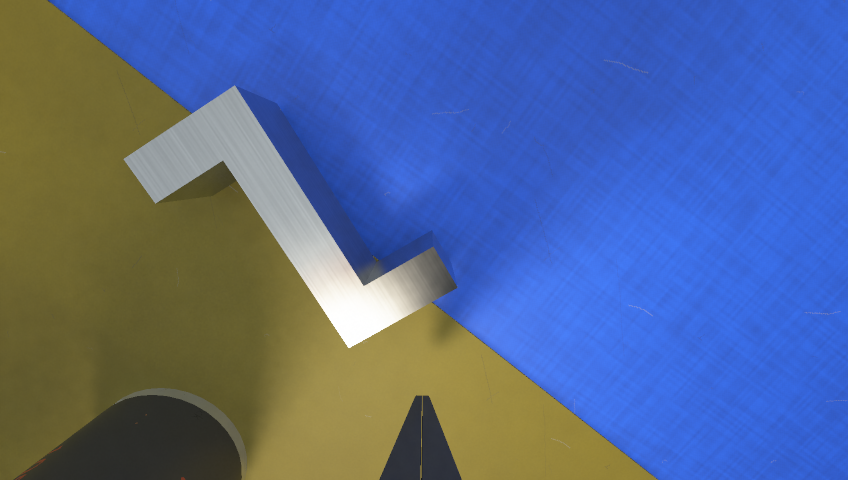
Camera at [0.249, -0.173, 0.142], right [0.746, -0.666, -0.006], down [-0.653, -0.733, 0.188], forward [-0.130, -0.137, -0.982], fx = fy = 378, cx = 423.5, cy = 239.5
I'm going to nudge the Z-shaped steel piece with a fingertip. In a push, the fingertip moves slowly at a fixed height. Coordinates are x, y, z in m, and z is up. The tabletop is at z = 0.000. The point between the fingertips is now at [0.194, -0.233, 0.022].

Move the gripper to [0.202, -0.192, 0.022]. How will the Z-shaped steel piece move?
It slides along with almost no turn.
